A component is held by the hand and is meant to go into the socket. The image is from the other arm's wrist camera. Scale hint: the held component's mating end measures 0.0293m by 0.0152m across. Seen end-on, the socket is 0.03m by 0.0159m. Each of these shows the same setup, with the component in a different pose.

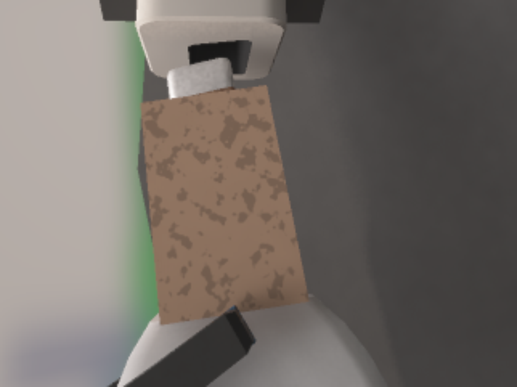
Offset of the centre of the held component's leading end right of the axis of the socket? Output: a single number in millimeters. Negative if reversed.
-5
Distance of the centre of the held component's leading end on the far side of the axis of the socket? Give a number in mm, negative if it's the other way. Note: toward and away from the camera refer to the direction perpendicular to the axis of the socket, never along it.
-4
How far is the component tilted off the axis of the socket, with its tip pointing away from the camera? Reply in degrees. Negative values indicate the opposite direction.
2

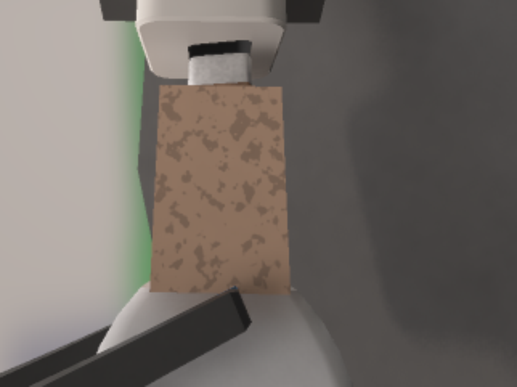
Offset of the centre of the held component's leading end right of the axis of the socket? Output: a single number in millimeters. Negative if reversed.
0
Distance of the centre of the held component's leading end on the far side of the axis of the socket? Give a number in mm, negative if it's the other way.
0
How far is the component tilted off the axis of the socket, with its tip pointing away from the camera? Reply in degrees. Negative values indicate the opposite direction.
0

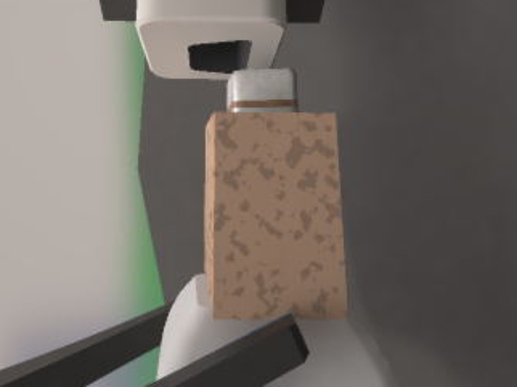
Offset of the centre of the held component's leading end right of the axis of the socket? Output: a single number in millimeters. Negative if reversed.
10
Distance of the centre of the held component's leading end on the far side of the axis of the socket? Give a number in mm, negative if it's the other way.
1
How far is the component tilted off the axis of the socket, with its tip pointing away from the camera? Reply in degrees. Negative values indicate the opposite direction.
-7

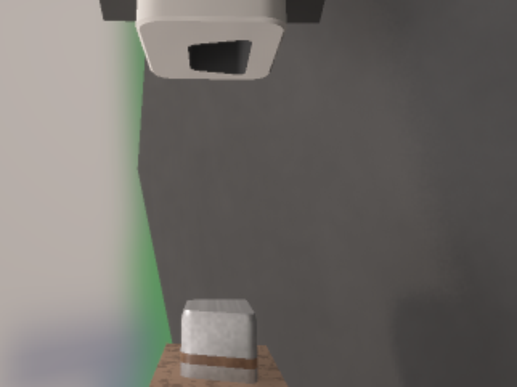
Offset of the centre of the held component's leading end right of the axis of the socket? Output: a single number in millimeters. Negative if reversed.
0
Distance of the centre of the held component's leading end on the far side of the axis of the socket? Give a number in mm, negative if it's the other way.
0
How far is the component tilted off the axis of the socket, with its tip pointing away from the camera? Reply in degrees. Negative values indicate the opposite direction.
0

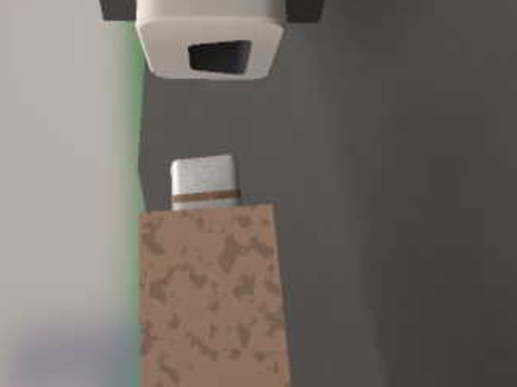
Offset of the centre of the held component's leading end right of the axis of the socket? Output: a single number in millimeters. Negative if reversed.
-3
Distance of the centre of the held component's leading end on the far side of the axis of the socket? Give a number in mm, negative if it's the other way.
-1
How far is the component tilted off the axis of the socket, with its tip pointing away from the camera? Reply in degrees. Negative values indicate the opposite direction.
0

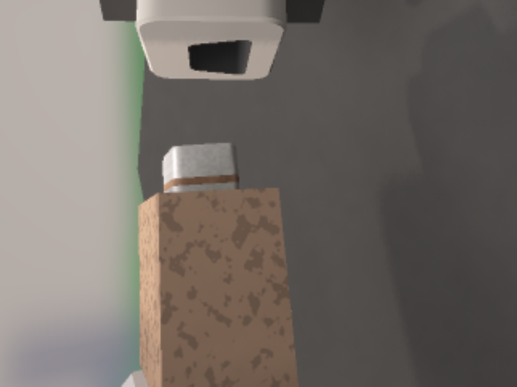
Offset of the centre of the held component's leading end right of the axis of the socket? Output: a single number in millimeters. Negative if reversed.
-6
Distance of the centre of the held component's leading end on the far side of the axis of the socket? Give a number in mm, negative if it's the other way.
7
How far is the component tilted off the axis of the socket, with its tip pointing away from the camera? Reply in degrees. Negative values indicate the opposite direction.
-1

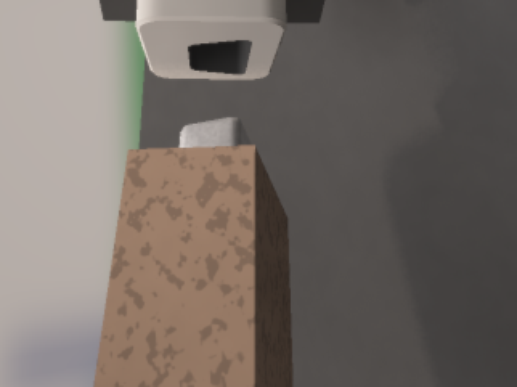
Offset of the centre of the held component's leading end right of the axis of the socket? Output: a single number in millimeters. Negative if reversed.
1
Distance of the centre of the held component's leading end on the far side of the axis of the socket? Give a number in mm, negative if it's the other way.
-3
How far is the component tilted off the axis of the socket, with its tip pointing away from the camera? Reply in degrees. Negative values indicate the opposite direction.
12
